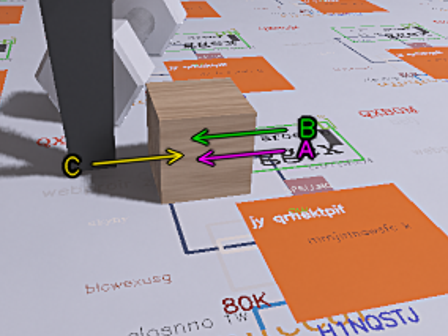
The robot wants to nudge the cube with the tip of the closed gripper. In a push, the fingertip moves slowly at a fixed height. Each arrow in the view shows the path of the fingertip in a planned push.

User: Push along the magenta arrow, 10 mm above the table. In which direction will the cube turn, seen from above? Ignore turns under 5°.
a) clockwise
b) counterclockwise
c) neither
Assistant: c
